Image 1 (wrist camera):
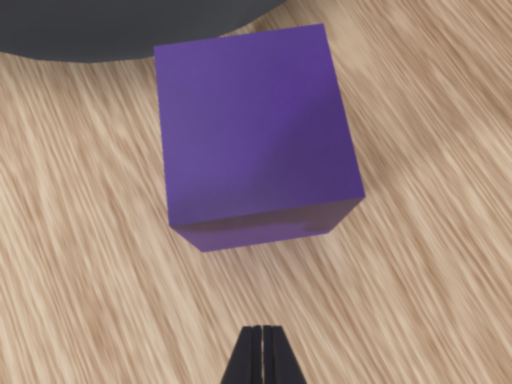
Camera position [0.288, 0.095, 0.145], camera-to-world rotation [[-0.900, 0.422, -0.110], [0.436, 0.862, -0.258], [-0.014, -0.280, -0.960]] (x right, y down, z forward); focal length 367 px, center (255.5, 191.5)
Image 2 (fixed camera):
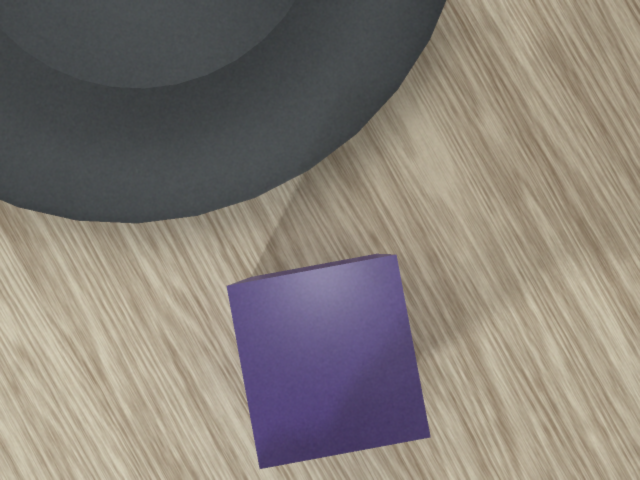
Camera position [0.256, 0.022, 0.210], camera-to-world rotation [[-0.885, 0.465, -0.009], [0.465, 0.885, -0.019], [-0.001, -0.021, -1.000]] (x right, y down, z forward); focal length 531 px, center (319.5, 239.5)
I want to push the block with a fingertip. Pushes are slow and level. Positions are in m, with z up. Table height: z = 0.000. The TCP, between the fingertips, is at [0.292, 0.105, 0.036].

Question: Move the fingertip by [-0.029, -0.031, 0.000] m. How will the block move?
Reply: It slides, and turns counterclockwise by about 10° (seen from above).
